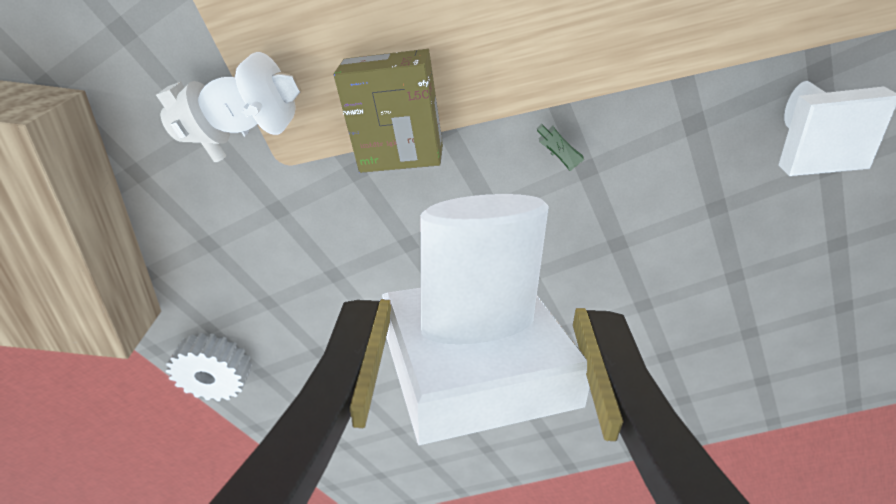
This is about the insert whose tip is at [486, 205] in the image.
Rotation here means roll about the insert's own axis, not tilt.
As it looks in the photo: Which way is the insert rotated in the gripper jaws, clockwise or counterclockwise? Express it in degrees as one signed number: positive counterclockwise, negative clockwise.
19

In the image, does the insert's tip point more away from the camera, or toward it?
Toward

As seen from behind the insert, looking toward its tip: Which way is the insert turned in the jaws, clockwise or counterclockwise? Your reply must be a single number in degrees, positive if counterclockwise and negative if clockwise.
-19

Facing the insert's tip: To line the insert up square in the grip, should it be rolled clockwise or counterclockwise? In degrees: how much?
Clockwise, 19°
